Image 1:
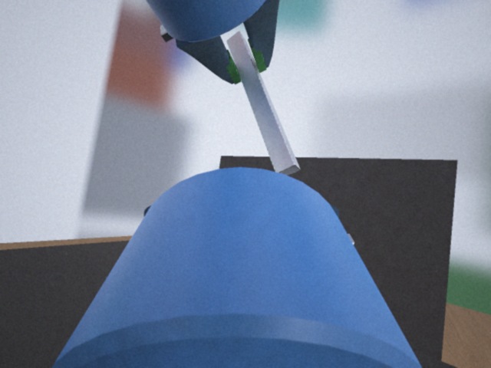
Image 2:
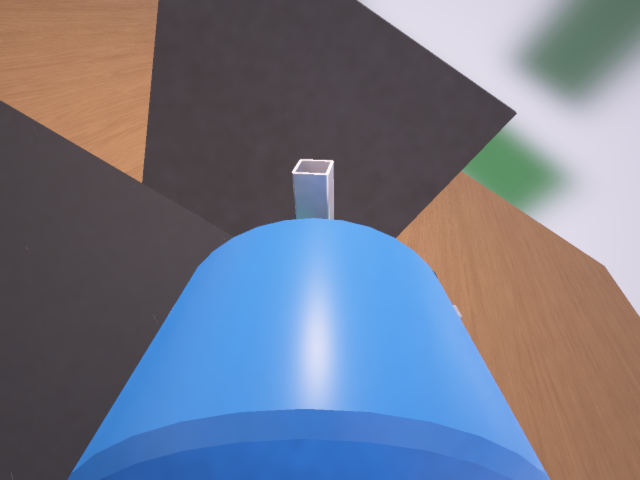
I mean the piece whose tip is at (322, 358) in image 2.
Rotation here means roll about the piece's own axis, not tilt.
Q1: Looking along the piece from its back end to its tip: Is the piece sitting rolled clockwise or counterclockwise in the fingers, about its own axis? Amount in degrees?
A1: Clockwise, 11°

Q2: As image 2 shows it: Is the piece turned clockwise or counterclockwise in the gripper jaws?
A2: Clockwise

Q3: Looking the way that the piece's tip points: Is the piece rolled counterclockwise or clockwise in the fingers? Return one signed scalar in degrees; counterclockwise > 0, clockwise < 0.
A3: -11
